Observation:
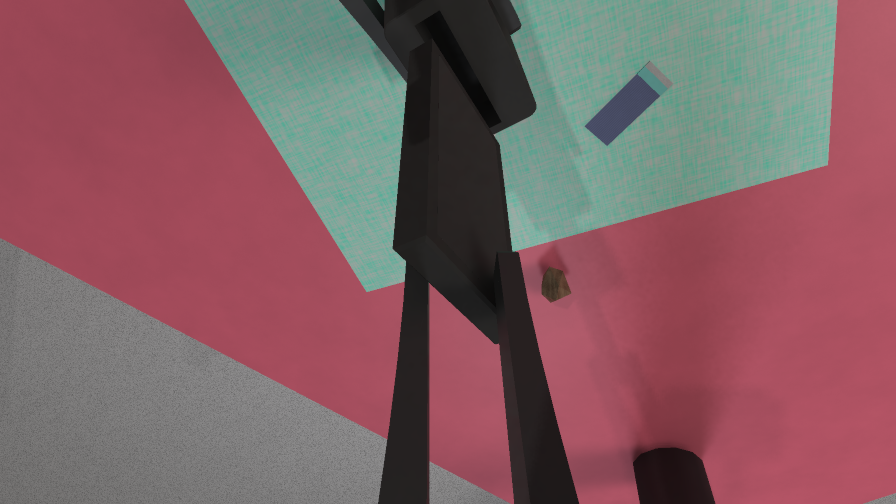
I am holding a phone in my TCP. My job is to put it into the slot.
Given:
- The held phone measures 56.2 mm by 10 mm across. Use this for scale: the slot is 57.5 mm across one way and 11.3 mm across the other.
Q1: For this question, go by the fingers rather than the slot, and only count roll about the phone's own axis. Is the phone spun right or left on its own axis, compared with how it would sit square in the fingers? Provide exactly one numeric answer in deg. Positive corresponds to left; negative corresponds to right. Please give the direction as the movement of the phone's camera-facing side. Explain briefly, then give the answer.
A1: Across its tip, its midline runs from [450, 104] to [466, 96]
Square in the fingers, that would run from [448, 100] to [468, 100]
So it's rolled about 31° left
Answer: 31
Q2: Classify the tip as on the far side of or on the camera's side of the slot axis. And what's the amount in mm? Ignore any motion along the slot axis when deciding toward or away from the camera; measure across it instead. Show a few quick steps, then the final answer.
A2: Tip at [458, 100], slot at [461, 78]
Gap along the axis ≈ 12.6 mm
Pushed straight in, it lands at [455, 84]
Its miss has a component of 5.3 px away from the camera
Scale that way ≈ 2.17 px/mm
Offset = 5.3 / 2.17 = 2.4 mm
Answer: 2.4 mm to the far side
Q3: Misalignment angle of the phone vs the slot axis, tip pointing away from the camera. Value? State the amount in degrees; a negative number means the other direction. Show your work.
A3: If it were straight, the phone would be seen about 31° from end-on
It's seen about 33° from end-on
Its rear end leans 33 - 31 = 2° away from the camera, so its tip points towards the camera
Answer: -2
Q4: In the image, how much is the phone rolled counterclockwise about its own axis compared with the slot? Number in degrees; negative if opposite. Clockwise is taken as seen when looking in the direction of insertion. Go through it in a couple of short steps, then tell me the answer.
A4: Across its tip, its midline runs from [450, 104] to [466, 96]
Matched to the slot, that would run from [449, 104] to [467, 96]
So it's rolled about 2° counterclockwise
Answer: 2
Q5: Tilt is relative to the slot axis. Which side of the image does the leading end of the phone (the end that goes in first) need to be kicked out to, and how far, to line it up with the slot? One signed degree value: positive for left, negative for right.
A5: 5°
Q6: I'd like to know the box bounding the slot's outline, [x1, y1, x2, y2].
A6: [414, 10, 501, 133]
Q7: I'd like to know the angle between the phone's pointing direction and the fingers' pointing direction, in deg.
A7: 1
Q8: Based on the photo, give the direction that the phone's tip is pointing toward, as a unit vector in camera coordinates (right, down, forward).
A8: [-0.01, -0.77, 0.64]
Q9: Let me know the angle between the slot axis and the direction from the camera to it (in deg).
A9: 29
